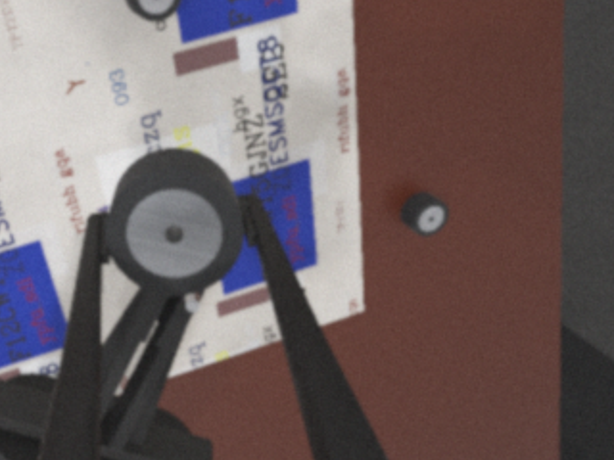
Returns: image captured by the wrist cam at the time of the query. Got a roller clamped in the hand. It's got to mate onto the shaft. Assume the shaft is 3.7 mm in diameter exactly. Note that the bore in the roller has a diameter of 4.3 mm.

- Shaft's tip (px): [193, 306]
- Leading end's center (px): [174, 206]
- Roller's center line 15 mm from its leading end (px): [174, 231]
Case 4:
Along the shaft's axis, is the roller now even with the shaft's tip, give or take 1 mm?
Yes
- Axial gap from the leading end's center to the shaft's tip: 1 mm
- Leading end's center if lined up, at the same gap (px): [193, 307]
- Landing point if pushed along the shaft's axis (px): [174, 205]
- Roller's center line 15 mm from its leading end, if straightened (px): [176, 232]
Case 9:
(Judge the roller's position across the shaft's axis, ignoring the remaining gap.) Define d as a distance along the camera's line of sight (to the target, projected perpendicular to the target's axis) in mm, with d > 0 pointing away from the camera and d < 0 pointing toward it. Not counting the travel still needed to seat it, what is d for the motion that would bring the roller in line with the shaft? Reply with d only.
29
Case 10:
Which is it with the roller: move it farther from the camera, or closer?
Move it farther from the camera, 29 mm.
